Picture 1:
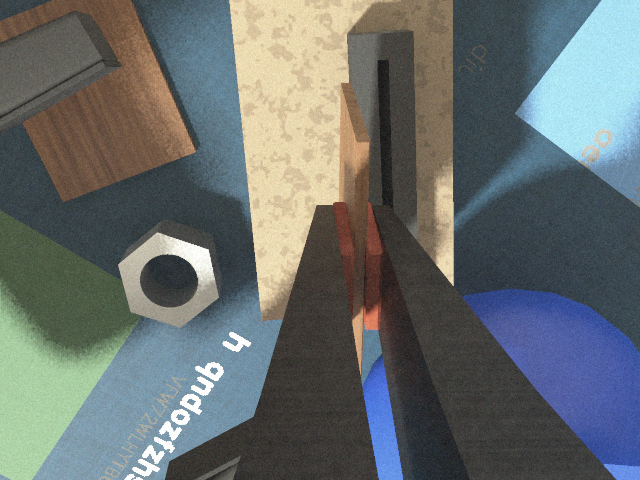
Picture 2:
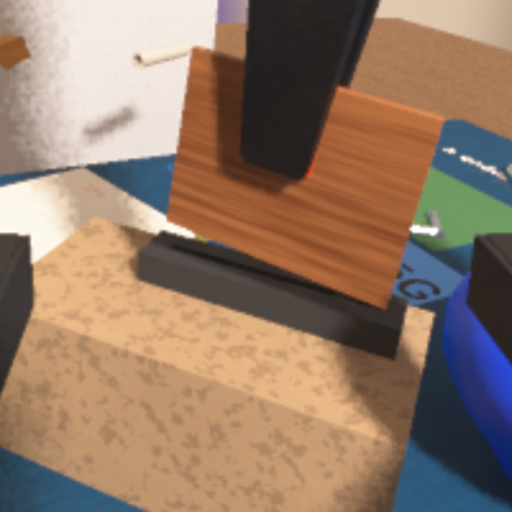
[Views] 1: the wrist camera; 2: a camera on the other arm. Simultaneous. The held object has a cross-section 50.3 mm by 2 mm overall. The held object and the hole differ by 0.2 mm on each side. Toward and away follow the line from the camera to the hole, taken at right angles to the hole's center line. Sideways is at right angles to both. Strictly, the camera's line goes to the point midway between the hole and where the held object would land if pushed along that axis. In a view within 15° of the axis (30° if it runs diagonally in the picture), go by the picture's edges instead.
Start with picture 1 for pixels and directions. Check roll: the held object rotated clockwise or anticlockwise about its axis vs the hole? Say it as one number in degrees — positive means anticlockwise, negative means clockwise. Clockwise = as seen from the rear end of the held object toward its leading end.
-4

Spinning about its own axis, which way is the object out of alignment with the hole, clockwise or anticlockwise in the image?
It's out clockwise.

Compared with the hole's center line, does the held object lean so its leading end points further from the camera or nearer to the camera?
Nearer
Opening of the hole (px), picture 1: [386, 176]
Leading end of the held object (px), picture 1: [343, 202]
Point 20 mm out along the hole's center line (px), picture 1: [401, 200]
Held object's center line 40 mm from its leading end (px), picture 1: [357, 291]
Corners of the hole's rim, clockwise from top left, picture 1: [377, 60], [388, 59], [395, 280], [385, 281]
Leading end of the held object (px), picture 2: [270, 261]
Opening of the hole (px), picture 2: [269, 274]
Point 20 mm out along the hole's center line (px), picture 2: [279, 196]
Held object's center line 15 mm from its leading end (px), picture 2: [283, 200]
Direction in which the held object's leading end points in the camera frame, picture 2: [-0.13, 0.91, 0.40]
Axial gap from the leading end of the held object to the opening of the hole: 10 mm
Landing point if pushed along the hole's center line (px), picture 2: [265, 300]
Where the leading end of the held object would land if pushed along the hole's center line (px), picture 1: [339, 190]
